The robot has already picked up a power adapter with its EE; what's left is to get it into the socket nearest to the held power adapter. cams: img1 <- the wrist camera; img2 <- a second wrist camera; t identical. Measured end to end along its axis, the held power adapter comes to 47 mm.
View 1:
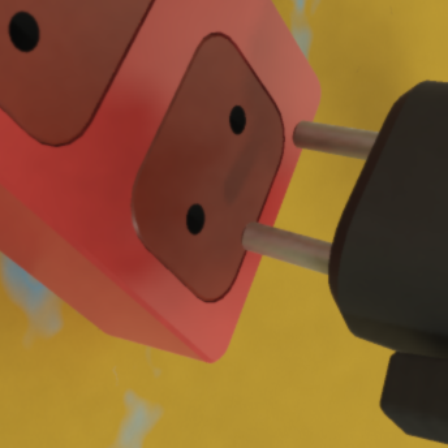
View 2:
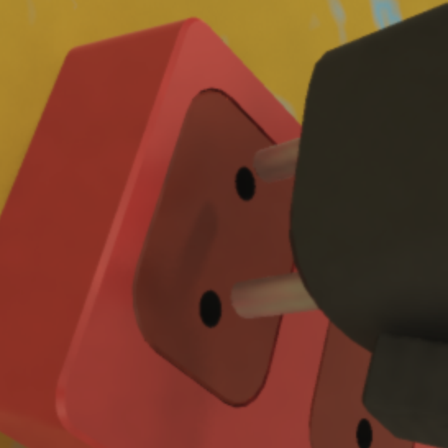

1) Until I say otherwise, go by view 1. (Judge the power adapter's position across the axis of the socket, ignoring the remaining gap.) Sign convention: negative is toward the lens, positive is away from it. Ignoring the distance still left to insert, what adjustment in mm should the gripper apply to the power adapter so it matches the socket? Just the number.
-5
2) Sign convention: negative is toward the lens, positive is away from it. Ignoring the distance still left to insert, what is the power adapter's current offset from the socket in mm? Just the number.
5
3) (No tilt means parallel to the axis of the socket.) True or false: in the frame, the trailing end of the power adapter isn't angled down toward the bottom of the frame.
False
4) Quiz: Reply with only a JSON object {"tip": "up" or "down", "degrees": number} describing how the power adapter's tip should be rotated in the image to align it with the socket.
{"tip": "down", "degrees": 10}
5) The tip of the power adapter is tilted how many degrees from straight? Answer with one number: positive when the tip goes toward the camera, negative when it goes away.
+5°
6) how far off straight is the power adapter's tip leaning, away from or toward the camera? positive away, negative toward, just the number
-5°
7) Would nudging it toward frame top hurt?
No
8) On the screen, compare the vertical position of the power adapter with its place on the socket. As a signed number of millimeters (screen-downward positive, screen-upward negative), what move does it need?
-2 mm
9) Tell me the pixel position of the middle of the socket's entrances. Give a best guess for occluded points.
(217, 168)
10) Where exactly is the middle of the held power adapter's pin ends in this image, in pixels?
(272, 182)
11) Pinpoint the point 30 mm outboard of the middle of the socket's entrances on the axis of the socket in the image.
(426, 171)
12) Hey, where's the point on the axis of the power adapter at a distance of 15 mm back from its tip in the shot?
(374, 206)
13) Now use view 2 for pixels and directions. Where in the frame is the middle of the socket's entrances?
(228, 244)
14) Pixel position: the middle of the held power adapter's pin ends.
(252, 230)
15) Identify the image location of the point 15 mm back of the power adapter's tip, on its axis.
(361, 206)
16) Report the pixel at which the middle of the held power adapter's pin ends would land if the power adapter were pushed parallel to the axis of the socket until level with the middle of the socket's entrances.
(205, 231)
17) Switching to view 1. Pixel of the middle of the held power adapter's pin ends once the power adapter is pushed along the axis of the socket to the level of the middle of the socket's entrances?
(234, 181)
